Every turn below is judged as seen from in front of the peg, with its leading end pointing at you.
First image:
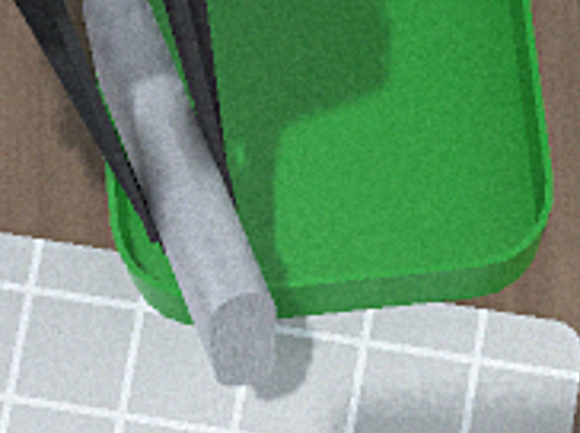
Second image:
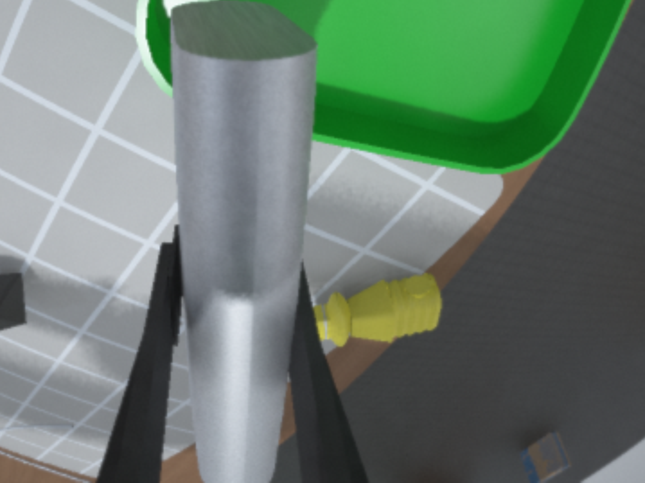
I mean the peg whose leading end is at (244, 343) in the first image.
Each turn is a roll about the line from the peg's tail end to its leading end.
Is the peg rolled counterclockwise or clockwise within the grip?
clockwise
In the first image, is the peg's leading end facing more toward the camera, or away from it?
toward
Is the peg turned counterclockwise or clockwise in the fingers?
clockwise
